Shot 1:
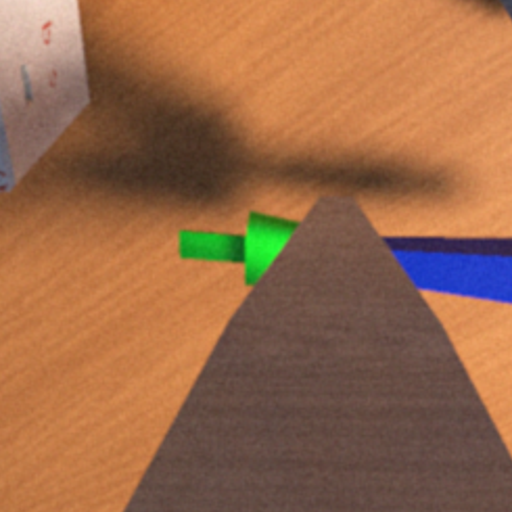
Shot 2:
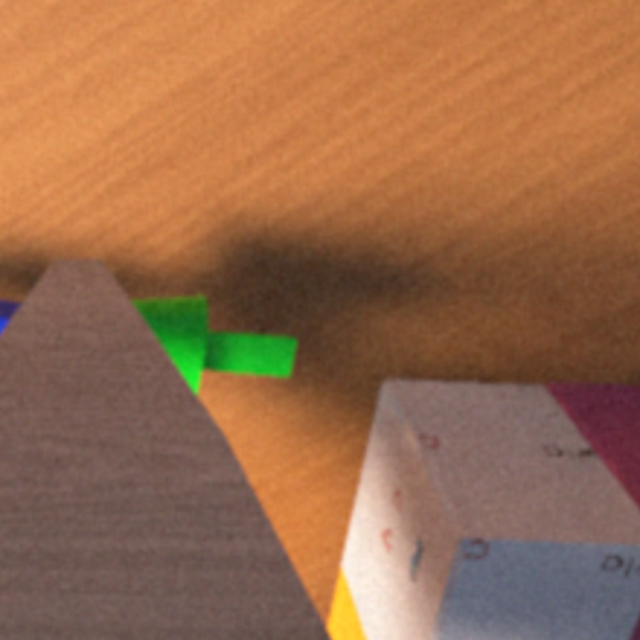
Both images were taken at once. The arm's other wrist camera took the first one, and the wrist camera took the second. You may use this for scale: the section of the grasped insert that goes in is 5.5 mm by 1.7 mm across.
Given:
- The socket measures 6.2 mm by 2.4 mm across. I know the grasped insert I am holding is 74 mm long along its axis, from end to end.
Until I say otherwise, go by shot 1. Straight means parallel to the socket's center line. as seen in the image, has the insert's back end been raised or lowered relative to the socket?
it's been lowered.
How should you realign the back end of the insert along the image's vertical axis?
Tilt it up
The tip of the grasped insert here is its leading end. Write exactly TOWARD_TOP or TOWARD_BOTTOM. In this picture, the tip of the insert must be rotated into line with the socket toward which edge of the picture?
TOWARD_BOTTOM
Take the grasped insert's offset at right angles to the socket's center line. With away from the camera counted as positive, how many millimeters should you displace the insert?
-15.7 mm
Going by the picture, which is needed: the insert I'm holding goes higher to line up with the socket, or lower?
higher
